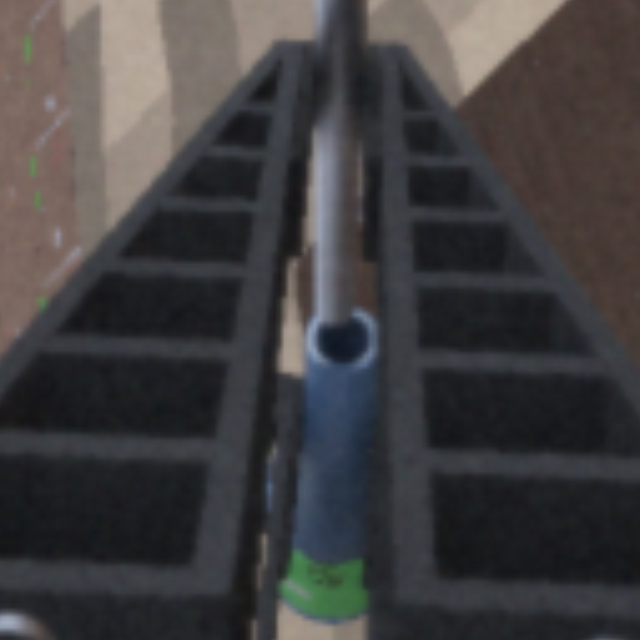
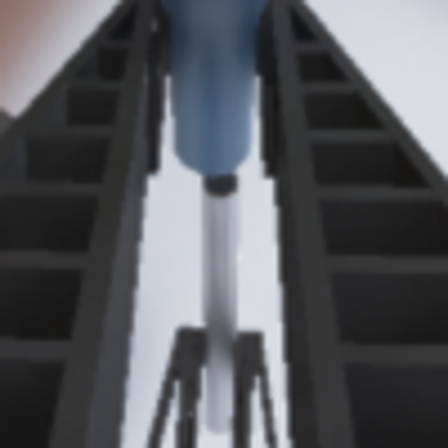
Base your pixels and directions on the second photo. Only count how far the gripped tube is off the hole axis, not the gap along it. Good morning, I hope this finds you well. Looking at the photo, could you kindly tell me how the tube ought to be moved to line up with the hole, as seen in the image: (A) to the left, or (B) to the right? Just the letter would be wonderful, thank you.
A
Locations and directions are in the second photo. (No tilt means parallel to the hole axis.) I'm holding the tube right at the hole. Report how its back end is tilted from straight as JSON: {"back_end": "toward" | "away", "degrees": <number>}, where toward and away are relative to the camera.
{"back_end": "toward", "degrees": 2.1}
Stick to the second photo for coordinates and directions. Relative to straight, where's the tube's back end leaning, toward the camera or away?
It's leaning toward the camera.
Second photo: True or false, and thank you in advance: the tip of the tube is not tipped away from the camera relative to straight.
False
